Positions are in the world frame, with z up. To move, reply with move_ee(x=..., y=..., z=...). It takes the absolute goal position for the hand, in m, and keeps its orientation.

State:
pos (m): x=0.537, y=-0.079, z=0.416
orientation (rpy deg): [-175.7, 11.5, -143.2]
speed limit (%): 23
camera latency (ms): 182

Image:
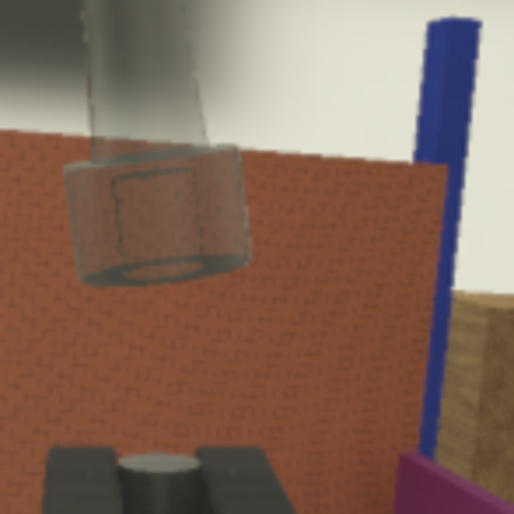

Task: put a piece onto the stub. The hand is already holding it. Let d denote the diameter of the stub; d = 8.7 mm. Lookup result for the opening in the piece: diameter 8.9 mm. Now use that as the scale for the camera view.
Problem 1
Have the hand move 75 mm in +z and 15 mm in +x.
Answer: move_ee(x=0.552, y=-0.079, z=0.491)
